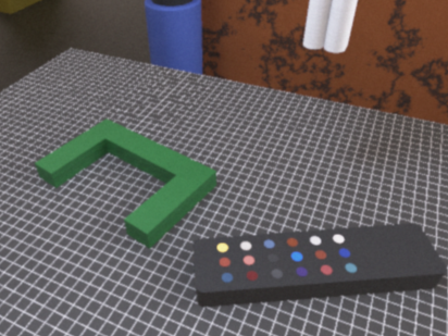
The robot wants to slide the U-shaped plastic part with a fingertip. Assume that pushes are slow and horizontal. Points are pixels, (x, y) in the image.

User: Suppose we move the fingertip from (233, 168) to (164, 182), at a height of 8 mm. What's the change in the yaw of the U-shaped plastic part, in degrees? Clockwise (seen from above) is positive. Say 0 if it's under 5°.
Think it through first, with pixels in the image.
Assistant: In the image, it goes mostly left.
The center of mass is at (133, 168).
The push's line passes below the center of mass.
Pushing left, below the center of mass, turns it clockwise.
Answer: 24
